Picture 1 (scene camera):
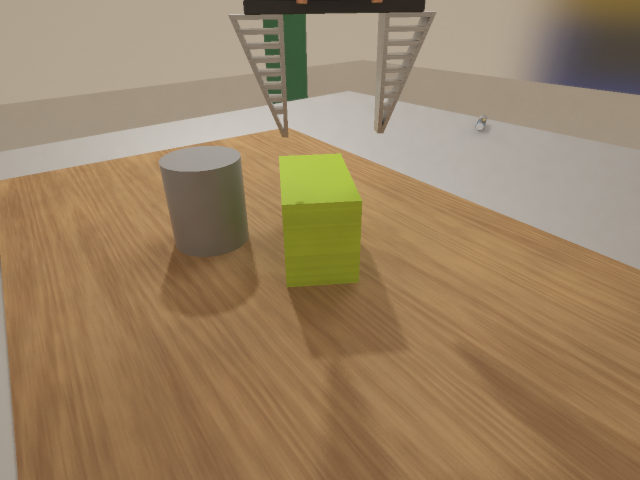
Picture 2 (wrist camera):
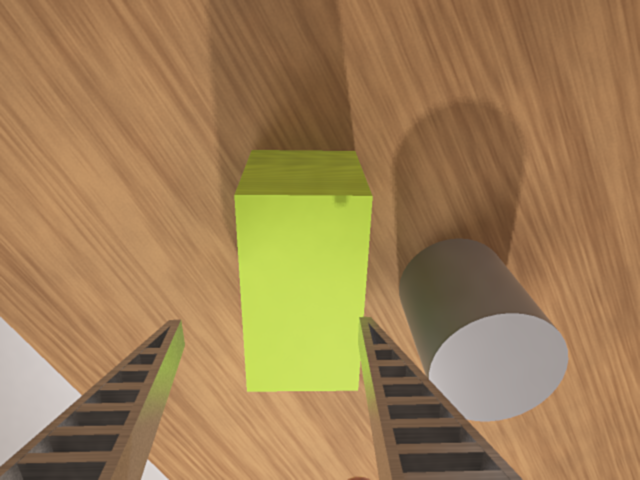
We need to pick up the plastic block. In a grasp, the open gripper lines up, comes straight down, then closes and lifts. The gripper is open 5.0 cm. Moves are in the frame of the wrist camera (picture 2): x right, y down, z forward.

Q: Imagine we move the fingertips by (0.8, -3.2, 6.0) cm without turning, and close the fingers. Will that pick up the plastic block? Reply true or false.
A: true

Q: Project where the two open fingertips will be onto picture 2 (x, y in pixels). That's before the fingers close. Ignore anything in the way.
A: (244, 225) and (364, 224)

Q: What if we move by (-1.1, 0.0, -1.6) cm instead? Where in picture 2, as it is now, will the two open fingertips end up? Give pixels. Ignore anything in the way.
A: (119, 345) and (319, 341)

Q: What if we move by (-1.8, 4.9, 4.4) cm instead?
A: (169, 437) and (301, 434)

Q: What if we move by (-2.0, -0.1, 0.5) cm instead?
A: (119, 324) and (289, 321)

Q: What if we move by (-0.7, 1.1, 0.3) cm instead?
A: (164, 366) and (335, 363)

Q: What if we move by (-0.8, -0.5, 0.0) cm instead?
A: (156, 316) and (331, 313)

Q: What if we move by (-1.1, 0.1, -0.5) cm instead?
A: (138, 339) and (321, 336)

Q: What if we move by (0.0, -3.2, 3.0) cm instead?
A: (208, 224) and (351, 223)
